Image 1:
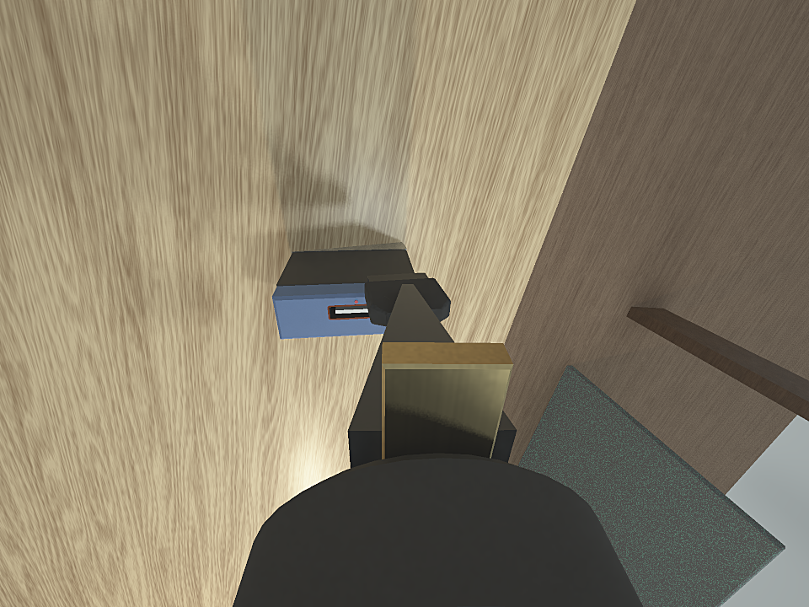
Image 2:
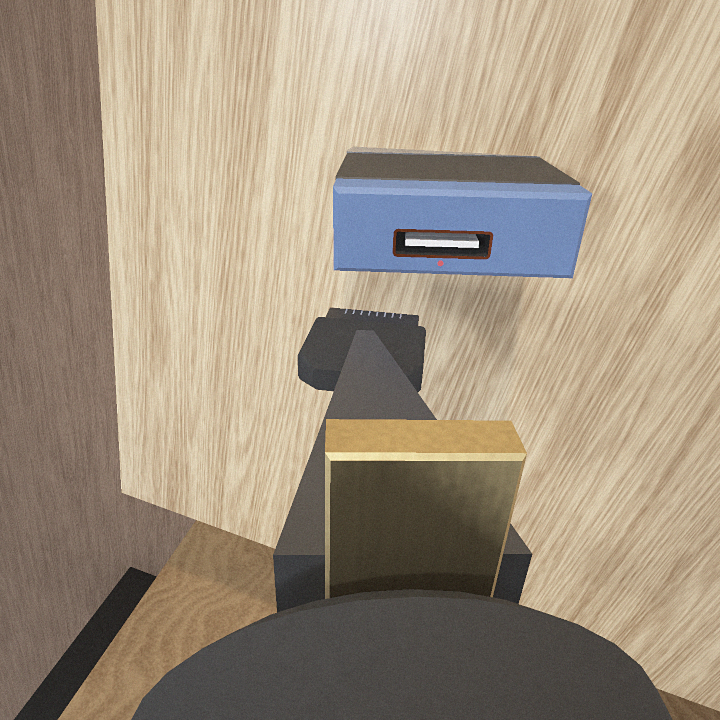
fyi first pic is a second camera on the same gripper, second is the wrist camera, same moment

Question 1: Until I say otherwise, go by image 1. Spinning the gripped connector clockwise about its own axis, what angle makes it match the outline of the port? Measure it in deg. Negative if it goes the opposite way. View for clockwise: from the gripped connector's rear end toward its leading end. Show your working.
Across its leading end, its midline runs from [367, 281] to [424, 278]
Matched to the port, that would run from [367, 282] to [424, 278]
So it's rolled about 1° clockwise
So: -1
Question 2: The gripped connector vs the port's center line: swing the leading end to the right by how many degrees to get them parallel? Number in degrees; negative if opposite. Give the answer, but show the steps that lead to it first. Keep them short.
Leading end at [396, 280]
10 mm back along its center line: [400, 288]
If it were straight, that would be at [398, 288]
The difference has a component of 1.8 px to the right
At about 1.95 px/mm, that's 1.8 / 1.95 = 0.9 mm
Its rear end leans asin(0.9 / 10) = 5° that way, so its leading end points to the left
So: 5
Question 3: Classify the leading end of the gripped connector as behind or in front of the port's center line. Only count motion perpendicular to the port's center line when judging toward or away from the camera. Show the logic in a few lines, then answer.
Image 1: leading end at [396, 280], port at [356, 311]
Image 2: leading end at [373, 320], port at [442, 244]
Let g be the gap along the axis, d the offset away from image 1's camera, and s the offset to the right in image 1
s ≈ 23.9 mm
In image 1 it looks -17.2 mm out along the axis: 0.5 g + 0.86 d - 0.1 s = -17.2
In image 2 it looks 17.9 mm out along the axis: 0.31 g - 0.91 d - 0.28 s = 17.9
Solving: g = 10.6 mm, d = -23.4 mm
So: in front
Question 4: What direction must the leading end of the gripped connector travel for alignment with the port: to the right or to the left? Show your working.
Leading end at [396, 280], port at [356, 311]
Gap along the axis ≈ 10.9 mm
Pushed straight in, it lands at [394, 272]
Its miss has a component of 41.4 px to the right
Scale that way ≈ 1.73 px/mm
Offset = 41.4 / 1.73 = 23.9 mm
So: left
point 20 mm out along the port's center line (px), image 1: [356, 330]
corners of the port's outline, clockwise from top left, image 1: [329, 307], [383, 304], [383, 316], [330, 318]
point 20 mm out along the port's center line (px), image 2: [447, 263]
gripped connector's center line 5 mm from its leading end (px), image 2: [371, 326]
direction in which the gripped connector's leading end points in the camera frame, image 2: [0.14, -0.50, 0.85]
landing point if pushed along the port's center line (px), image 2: [374, 307]
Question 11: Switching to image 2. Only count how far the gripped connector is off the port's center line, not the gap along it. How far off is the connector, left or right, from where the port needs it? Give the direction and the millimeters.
25.6 mm left
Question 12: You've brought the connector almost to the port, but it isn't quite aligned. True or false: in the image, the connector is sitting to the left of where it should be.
True
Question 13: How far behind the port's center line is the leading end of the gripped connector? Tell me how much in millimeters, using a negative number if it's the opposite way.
21.5
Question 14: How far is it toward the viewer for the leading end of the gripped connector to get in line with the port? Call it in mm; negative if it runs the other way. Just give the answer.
21.5
